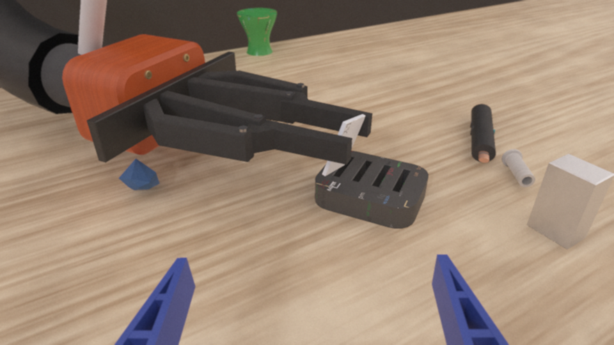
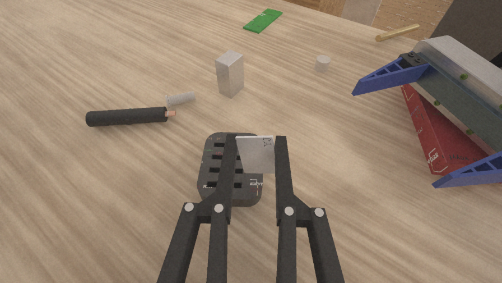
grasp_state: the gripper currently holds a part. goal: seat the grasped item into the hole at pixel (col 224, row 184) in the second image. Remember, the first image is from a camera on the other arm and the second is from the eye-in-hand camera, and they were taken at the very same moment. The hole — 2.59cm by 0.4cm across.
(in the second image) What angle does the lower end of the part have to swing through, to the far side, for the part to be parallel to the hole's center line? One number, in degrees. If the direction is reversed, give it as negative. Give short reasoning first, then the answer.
If it were straight, the part would be seen about 29° from end-on
It's seen about 45° from end-on
Its tail end leans 45 - 29 = 16° to the far side, so its lower end points to the near side
Answer: 16

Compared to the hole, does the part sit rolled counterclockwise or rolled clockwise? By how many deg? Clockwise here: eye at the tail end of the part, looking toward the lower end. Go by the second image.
Clockwise, 7°

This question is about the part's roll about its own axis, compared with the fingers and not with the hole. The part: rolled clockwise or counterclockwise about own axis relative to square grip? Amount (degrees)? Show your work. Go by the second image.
Across its lower end, its midline runs from (244, 172) to (277, 172)
Square in the fingers, that would run from (244, 174) to (277, 170)
So it's rolled about 9° clockwise
Answer: Clockwise, 9°

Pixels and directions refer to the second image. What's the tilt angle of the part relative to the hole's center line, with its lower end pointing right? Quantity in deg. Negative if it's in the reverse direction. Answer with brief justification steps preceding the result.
Lower end at (260, 172)
30 mm back along its center line: (254, 139)
If it were straight, that would be at (262, 148)
The difference has a component of 7.2 px left
At about 1.61 px/mm, that's 7.2 / 1.61 = 4.5 mm
Its tail end leans asin(4.5 / 30) = 9° that way, so its lower end points right
Answer: 9
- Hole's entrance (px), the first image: (343, 165)
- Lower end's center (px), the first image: (333, 169)
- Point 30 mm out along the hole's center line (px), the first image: (346, 122)
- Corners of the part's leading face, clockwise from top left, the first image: (321, 174), (341, 163), (344, 164), (325, 176)
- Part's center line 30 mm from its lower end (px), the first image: (353, 121)
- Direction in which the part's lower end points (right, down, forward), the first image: [-0.31, 0.82, 0.48]
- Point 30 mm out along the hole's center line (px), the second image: (220, 163)
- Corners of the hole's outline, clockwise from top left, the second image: (207, 181), (241, 182), (241, 187), (206, 186)
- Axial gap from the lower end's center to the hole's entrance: 13.7 mm
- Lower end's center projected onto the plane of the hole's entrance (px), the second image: (260, 181)
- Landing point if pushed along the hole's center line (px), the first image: (333, 189)

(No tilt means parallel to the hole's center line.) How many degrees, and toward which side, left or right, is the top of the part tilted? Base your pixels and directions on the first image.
18 degrees, right

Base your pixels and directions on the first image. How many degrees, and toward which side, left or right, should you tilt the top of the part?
18 degrees, left
